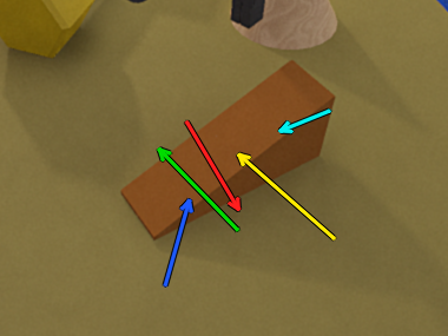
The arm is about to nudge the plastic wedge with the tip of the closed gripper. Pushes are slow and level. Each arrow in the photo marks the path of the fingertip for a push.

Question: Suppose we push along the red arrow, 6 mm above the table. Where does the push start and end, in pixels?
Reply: From (187, 122) to (238, 209)

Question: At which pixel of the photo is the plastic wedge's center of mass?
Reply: (249, 143)

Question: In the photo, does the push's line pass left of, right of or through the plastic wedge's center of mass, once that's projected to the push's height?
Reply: Left of it

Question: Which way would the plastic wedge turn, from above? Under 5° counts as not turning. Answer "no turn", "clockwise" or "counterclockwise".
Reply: counterclockwise
